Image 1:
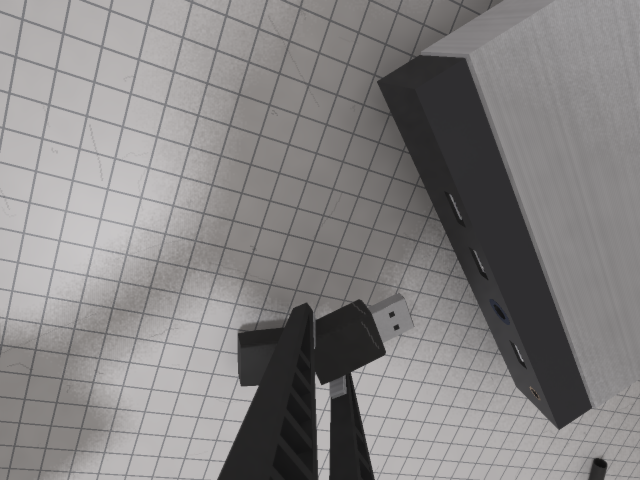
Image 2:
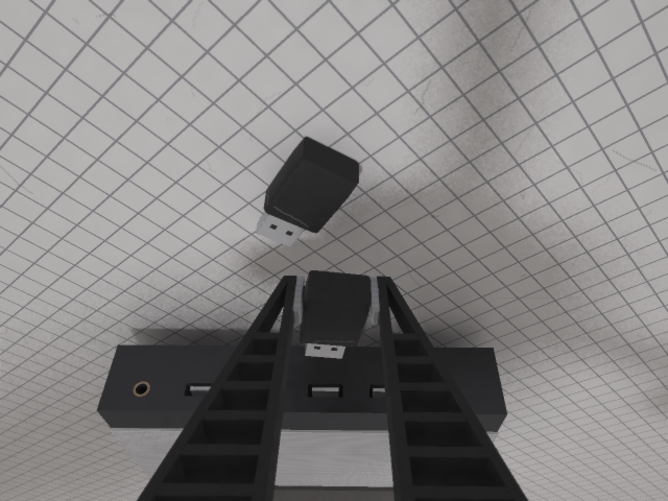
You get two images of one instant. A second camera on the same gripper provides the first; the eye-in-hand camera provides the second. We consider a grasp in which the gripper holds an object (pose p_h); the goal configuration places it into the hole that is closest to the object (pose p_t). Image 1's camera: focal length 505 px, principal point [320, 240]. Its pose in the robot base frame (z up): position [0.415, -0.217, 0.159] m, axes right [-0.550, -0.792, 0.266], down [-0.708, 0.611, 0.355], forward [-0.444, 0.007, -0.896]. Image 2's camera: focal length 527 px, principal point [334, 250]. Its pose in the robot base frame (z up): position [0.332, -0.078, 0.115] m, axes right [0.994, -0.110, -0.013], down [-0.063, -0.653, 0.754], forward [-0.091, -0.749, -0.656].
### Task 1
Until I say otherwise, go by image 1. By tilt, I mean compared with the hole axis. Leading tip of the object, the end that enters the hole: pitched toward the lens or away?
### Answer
Away

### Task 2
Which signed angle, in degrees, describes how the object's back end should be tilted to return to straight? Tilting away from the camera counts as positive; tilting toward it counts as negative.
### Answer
+5.5°

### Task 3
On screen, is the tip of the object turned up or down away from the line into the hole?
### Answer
down

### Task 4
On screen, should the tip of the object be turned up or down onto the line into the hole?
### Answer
up

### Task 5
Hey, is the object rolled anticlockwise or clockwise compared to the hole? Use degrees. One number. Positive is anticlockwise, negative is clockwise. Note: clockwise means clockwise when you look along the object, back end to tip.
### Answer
0.0

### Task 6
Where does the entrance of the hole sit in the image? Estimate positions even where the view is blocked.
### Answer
[478, 263]

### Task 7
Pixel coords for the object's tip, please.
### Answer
[407, 309]

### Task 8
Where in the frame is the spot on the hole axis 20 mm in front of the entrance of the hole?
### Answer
[426, 297]

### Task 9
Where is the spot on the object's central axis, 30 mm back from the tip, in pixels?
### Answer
[322, 351]

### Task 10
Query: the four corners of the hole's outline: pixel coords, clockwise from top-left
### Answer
[467, 246], [476, 251], [489, 281], [480, 274]

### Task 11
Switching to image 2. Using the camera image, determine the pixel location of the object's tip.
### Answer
[323, 351]

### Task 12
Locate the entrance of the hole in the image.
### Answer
[325, 390]

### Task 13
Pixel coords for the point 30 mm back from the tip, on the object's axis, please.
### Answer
[337, 297]

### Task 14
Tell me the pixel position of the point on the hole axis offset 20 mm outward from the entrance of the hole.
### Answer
[324, 363]

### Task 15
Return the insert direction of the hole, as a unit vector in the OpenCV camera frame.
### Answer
[0.01, 0.66, 0.75]

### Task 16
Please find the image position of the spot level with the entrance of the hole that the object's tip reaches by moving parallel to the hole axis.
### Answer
[325, 390]

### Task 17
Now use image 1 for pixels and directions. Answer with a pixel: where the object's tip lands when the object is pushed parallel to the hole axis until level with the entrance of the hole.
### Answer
[478, 263]
